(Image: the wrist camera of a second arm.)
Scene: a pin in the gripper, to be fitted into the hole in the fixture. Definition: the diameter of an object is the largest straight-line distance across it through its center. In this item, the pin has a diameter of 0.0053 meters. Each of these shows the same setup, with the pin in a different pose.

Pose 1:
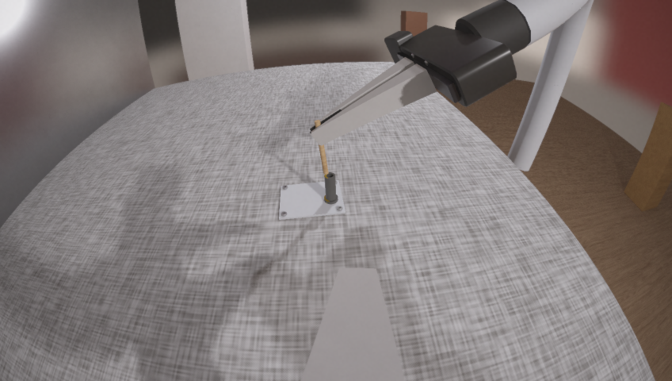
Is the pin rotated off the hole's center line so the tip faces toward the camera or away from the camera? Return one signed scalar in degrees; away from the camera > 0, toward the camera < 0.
0
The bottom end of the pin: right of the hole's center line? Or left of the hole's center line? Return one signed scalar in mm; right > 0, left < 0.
-3.8
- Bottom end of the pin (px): [326, 173]
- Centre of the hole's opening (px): [329, 175]
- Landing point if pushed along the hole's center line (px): [326, 175]
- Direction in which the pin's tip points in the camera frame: [0.12, 0.79, 0.61]
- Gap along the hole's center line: 3.4 mm

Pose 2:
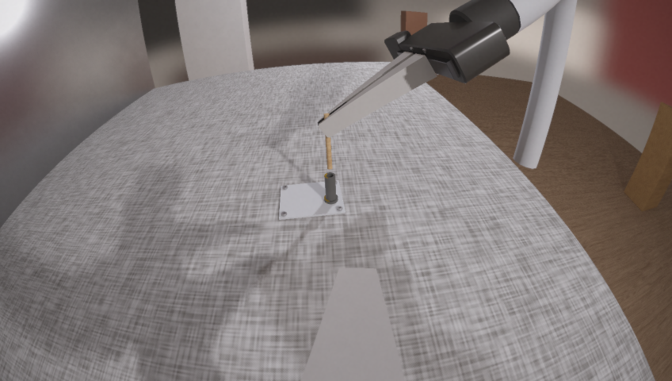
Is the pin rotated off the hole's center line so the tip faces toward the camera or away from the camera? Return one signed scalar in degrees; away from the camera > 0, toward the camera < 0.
-6
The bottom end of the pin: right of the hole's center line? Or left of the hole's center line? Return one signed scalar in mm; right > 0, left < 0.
+0.5
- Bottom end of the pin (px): [329, 168]
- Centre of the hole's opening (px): [329, 175]
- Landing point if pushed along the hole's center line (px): [330, 173]
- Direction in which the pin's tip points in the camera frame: [0.05, 0.85, 0.52]
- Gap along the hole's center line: 5.9 mm

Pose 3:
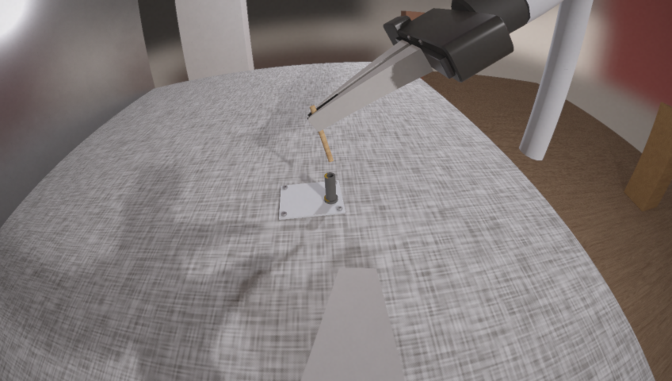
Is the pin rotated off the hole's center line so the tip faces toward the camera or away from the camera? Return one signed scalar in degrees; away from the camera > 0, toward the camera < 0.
-8
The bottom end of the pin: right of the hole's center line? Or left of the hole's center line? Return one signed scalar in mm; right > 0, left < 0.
+2.1
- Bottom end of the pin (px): [331, 160]
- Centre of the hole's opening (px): [329, 175]
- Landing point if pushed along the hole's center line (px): [331, 176]
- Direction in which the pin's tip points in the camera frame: [0.29, 0.83, 0.47]
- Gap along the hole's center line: 18.6 mm

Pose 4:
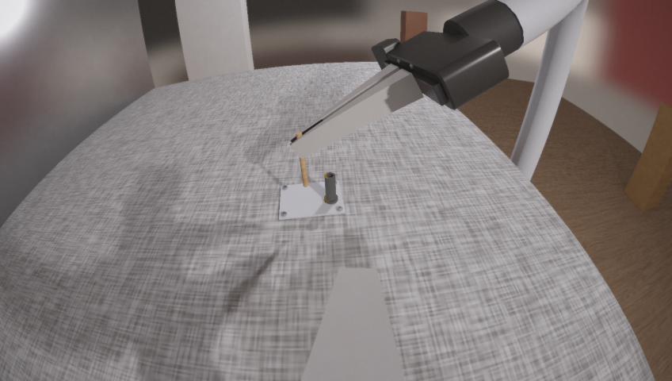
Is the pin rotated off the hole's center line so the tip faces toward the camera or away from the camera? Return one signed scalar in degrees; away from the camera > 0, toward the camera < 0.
+2
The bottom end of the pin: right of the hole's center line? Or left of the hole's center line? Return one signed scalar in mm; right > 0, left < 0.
-25.2
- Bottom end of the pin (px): [305, 185]
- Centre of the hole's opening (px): [329, 175]
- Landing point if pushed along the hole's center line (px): [306, 186]
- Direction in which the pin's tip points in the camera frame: [0.04, 0.77, 0.64]
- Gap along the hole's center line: 1.1 mm

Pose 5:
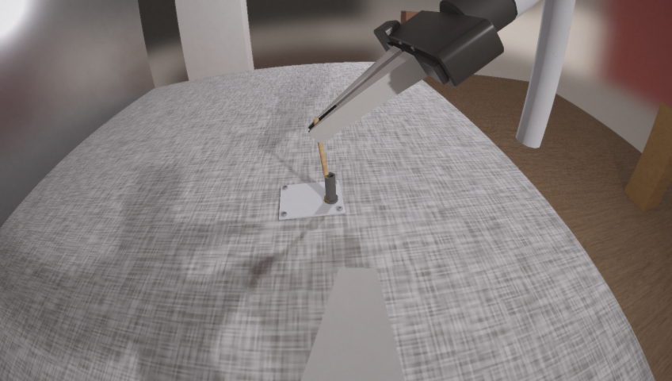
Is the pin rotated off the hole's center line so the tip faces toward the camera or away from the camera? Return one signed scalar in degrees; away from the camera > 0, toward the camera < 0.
-10
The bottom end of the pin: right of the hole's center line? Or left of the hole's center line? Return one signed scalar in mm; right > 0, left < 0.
-3.9
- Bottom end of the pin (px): [325, 174]
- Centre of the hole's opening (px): [329, 175]
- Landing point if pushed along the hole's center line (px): [326, 177]
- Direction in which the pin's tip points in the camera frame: [0.15, 0.88, 0.45]
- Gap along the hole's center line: 3.7 mm

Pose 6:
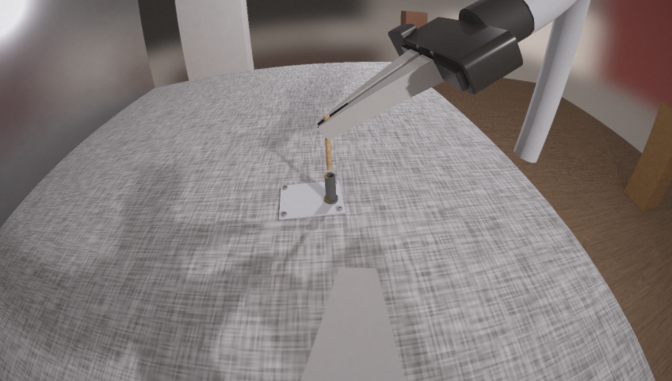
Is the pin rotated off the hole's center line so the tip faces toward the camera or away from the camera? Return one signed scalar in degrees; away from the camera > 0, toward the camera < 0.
0
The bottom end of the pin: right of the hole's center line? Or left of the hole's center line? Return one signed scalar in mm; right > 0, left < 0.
0.0
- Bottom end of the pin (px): [329, 168]
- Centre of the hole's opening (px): [329, 175]
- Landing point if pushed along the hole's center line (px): [329, 175]
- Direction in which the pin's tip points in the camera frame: [0.03, 0.80, 0.61]
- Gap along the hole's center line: 8.1 mm

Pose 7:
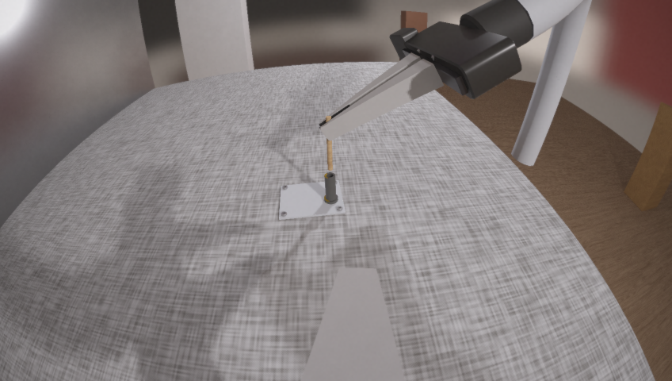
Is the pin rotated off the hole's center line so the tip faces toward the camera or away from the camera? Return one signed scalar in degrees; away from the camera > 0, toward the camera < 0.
0
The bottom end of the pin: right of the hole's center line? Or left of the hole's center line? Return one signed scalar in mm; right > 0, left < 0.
+0.8
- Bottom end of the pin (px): [330, 169]
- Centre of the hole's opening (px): [329, 175]
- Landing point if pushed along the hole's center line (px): [330, 173]
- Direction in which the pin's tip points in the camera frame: [0.02, 0.80, 0.60]
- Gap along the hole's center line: 5.1 mm

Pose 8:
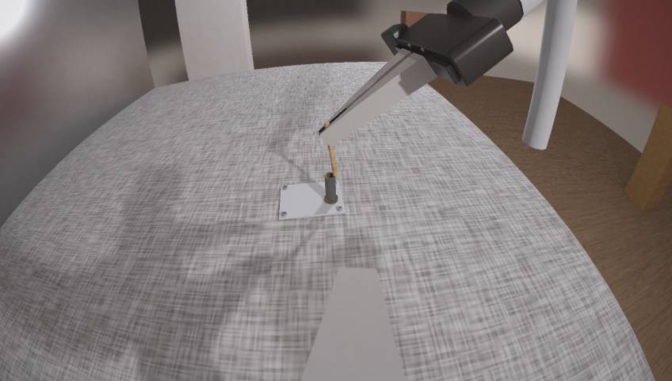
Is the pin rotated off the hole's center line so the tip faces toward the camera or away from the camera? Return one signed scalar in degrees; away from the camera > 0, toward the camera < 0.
-2
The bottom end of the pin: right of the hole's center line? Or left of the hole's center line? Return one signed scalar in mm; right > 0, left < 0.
+6.0
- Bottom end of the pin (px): [335, 174]
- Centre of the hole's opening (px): [329, 175]
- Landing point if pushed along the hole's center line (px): [335, 174]
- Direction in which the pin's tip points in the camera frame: [0.14, 0.80, 0.58]
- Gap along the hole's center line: 0.4 mm
